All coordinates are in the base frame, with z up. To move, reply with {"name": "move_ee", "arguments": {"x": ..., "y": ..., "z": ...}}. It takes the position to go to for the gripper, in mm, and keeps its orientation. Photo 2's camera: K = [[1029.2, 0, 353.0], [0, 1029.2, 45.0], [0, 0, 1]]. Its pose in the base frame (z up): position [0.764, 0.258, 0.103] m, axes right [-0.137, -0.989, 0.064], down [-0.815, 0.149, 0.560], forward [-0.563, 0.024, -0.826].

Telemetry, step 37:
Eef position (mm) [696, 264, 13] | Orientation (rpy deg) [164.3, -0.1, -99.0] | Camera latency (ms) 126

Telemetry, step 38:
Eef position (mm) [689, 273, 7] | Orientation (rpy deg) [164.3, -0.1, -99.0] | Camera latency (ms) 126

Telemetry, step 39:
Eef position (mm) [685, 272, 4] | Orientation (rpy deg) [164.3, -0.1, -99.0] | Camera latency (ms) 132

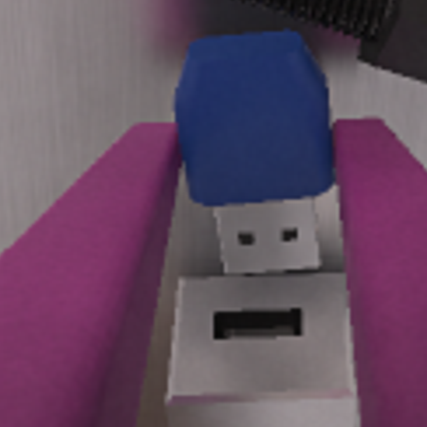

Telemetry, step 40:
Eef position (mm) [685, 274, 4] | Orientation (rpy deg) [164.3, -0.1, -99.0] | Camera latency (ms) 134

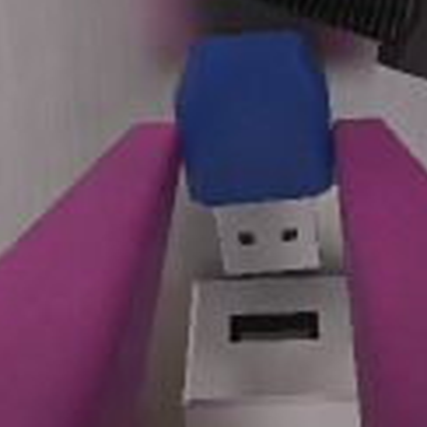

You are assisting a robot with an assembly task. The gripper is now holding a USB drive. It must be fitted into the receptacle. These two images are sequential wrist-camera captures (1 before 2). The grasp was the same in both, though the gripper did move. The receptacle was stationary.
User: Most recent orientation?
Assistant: [164.3, -0.1, -99.0]
